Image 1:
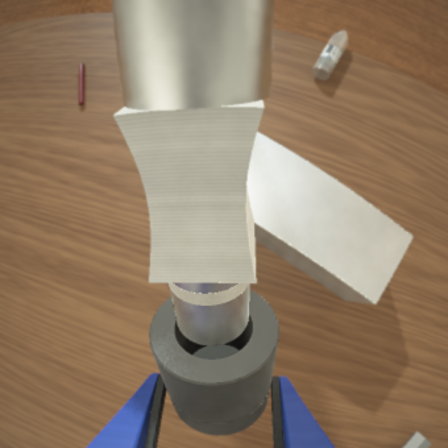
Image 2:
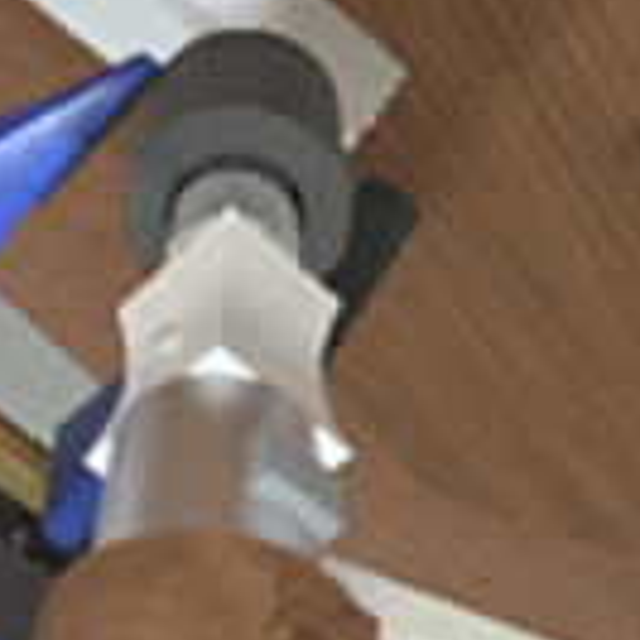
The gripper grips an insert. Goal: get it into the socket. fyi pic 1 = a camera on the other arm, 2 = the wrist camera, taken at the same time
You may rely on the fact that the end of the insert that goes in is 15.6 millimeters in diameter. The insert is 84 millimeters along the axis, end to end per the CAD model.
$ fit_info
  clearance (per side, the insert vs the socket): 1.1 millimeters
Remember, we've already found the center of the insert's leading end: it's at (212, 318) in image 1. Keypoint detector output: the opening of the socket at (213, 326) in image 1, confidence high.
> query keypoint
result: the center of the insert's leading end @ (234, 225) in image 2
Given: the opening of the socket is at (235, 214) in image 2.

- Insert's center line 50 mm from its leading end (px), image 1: (195, 64)
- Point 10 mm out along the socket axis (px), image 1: (210, 295)
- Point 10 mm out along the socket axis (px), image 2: (232, 253)
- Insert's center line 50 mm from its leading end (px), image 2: (214, 487)
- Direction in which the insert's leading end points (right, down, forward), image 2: [0.02, -0.59, 0.81]
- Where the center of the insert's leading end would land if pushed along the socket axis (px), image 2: (235, 214)
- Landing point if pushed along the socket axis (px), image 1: (213, 326)

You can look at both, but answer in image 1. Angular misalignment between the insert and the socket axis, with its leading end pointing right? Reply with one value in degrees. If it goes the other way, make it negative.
0.0
